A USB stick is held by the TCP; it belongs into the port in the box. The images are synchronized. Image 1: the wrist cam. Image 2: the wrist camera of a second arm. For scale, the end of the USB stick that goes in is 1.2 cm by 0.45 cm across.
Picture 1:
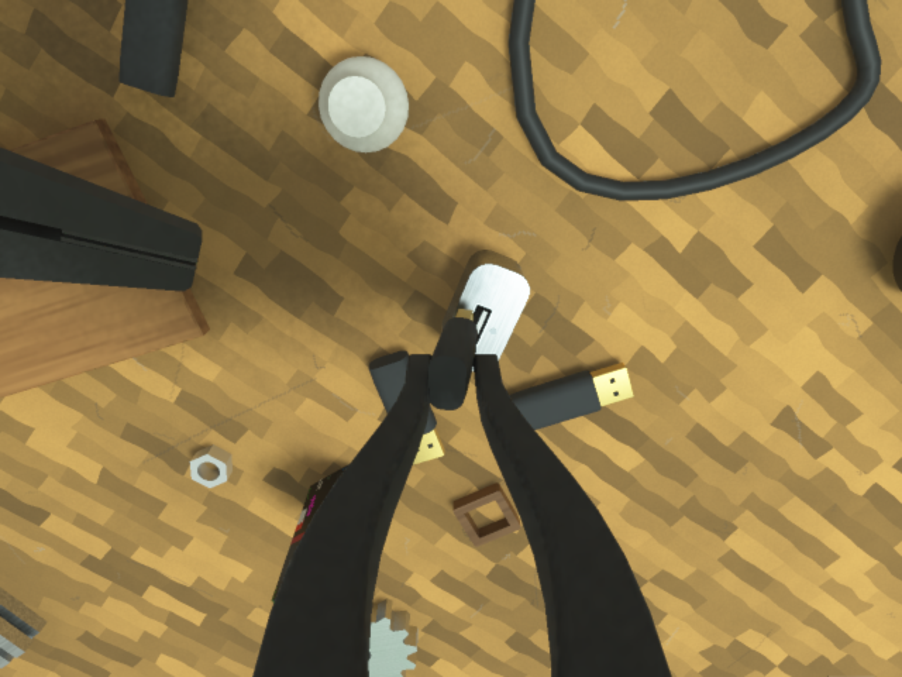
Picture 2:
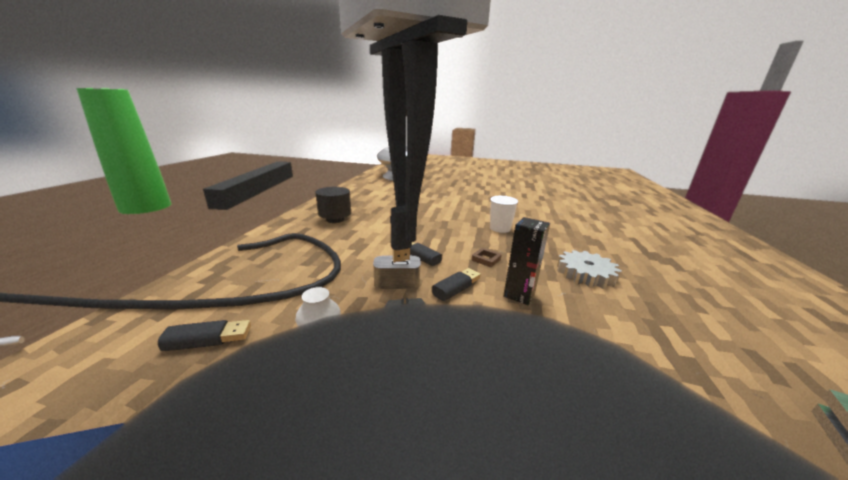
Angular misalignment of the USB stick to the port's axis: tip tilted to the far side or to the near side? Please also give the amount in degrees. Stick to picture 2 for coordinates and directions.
far side, 8°
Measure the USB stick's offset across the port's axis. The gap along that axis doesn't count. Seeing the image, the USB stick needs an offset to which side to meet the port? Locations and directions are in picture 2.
The left
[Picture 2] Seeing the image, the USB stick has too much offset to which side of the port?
The right
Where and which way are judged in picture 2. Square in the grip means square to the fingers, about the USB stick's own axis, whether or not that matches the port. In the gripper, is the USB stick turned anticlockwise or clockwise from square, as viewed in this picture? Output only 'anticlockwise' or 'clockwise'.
clockwise
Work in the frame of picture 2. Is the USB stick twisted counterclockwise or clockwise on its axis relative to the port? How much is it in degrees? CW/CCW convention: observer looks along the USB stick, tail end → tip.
counterclockwise, 19°
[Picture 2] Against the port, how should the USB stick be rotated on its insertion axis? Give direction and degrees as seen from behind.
Clockwise 19°
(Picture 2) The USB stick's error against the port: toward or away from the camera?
Toward
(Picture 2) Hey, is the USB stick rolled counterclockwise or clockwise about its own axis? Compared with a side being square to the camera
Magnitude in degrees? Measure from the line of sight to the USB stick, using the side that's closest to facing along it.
Can't tell exactly from this view: probably between 5° clockwise and 24° counterclockwise. I'd look again from closer, or from another side.
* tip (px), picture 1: (464,328)
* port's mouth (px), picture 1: (476,325)
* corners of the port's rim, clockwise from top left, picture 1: (477,304), (492,310), (476,345), (461,339)
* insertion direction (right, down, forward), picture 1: [-0.01, -0.38, 0.92]
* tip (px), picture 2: (401,259)
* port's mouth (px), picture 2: (400,262)
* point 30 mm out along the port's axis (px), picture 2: (400,225)
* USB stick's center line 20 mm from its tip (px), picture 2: (401,236)
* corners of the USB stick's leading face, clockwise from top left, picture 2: (392,259), (407,256), (409,260), (394,263)
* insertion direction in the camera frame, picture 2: [-0.03, 0.91, 0.42]
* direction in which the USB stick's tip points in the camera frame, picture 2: [-0.05, 0.84, 0.54]
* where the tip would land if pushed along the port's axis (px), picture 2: (401,265)
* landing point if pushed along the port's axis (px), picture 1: (464,322)
